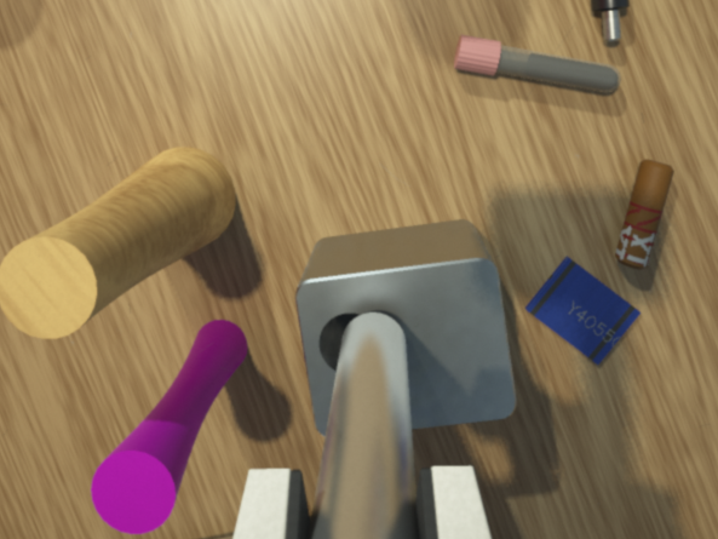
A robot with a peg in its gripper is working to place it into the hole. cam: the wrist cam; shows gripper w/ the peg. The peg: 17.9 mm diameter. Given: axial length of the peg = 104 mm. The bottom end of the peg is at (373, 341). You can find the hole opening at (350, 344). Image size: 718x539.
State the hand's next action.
Move the peg 7 mm left and 4 mm farther from the camera. Then guide it straight in.

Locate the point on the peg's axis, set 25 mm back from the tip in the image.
(371, 389)

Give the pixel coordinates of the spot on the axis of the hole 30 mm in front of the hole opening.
(342, 405)

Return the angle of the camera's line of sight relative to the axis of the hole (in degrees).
27

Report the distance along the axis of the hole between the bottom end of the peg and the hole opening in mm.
4 mm

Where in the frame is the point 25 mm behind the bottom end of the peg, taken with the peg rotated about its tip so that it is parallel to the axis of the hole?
(371, 392)

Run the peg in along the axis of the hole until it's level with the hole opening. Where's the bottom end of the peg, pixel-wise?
(374, 334)
